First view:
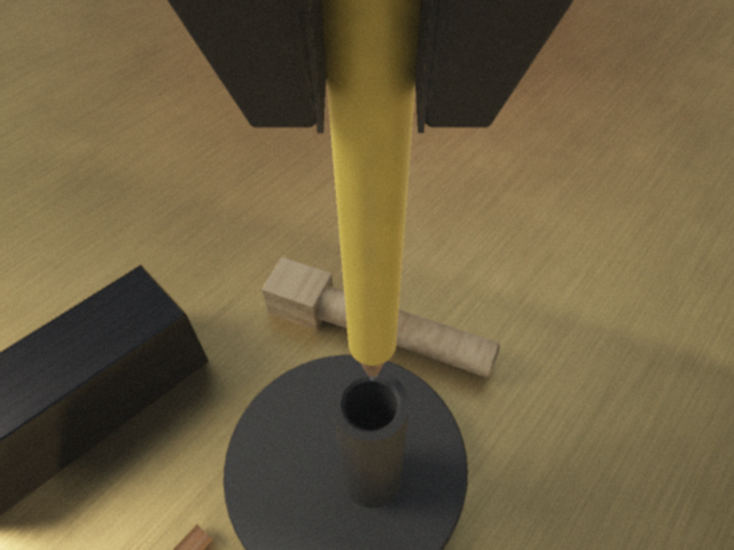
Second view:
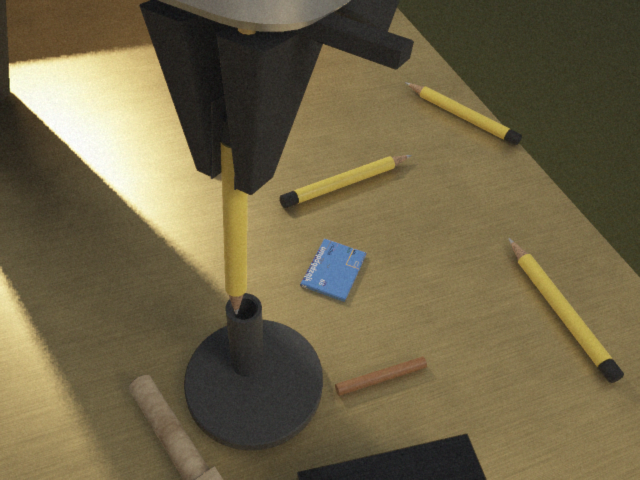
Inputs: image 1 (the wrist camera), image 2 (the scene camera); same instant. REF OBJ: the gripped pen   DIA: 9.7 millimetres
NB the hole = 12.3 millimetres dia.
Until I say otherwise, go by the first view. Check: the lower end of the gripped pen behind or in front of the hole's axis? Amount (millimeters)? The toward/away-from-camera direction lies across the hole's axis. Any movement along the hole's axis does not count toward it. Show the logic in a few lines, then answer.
The first view: lower end at (372, 378), hole at (370, 403)
The second view: lower end at (236, 313), hole at (243, 307)
Let g be the gap along the axis, d the offset away from the first view's camera, and s the offset to the right in the first view
s ≈ 0.5 mm
In the first view it looks 5.7 mm out along the axis: 0.41 g + 0.91 d = 5.7
In the second view it looks -2.4 mm out along the axis: 0.57 g - 0.65 d + 0.5 s = -2.4
Solving: g = 1.6 mm, d = 5.5 mm
=> behind, 5.5 mm
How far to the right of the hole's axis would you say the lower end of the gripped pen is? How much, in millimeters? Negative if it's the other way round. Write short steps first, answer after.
Lower end at (372, 378), hole at (370, 403)
Gap along the axis ≈ 1.7 mm
Pushed straight in, it lands at (372, 382)
Its miss has a component of 2.0 px to the right
Scale that way ≈ 4.31 px/mm
Offset = 2.0 / 4.31 = 0.5 mm
=> 0.5
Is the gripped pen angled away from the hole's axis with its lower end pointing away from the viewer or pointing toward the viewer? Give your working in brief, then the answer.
If it were straight, the gripped pen would be seen about 27° from end-on
It's seen about 22° from end-on
Its top leans 27 - 22 = 5° toward the viewer, so its lower end points away from the viewer
=> away
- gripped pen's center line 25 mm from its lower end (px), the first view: (372, 329)
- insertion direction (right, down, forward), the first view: [0.01, 0.60, 0.80]
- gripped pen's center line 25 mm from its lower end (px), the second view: (235, 279)
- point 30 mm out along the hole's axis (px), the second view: (241, 269)
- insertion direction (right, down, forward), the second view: [-0.06, 0.65, 0.75]
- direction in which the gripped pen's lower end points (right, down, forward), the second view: [-0.09, 0.70, 0.71]
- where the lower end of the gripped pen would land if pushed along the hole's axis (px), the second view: (236, 315)
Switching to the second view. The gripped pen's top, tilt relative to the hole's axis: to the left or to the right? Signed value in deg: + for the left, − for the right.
-3
